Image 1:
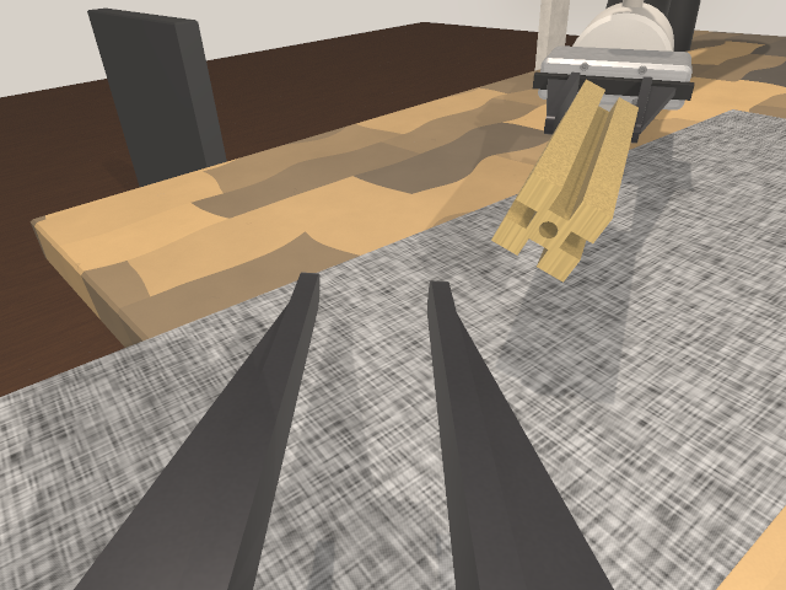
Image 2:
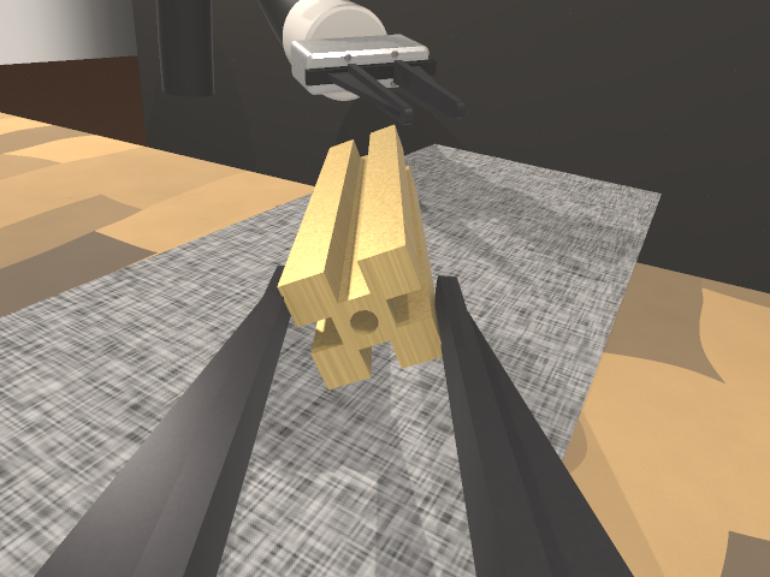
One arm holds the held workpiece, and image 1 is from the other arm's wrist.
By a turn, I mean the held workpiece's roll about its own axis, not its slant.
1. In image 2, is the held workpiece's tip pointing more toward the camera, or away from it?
Away
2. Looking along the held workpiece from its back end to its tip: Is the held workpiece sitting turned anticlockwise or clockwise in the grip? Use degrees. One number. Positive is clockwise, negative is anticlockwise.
-24
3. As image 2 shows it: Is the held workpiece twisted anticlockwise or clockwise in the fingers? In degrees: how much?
Anticlockwise, 24°
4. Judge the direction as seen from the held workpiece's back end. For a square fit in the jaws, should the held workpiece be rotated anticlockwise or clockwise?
Clockwise
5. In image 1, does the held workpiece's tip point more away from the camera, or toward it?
Toward
